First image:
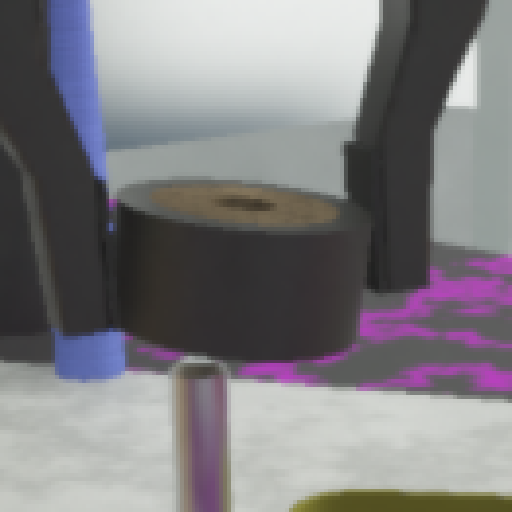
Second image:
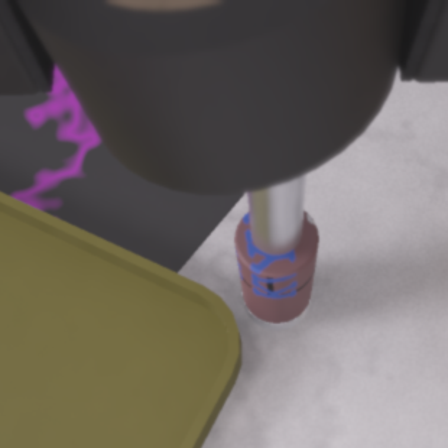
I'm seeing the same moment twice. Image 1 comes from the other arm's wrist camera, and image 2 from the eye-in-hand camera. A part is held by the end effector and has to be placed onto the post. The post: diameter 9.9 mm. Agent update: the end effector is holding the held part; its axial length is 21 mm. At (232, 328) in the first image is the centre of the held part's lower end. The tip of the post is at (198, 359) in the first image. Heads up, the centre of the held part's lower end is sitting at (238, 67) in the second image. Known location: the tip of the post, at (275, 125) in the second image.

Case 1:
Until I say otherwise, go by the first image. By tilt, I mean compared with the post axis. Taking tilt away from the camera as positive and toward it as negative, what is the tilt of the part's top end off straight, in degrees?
-2°
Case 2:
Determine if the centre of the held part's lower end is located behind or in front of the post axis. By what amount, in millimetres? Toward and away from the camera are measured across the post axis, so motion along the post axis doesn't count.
in front, 3 mm
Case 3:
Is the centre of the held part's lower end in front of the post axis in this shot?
yes
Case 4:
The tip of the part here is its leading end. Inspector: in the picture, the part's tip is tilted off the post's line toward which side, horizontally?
Left
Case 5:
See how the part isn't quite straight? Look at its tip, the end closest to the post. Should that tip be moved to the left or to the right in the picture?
Right
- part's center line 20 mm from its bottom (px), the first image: (244, 207)
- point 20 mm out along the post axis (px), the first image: (193, 240)
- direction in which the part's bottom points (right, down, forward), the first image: [-0.08, 0.94, 0.34]
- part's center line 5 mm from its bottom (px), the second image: (231, 34)
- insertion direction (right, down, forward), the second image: [0.06, 0.29, 0.96]
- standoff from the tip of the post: 6 mm
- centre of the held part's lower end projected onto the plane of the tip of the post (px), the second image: (241, 99)
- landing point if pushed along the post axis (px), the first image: (233, 363)
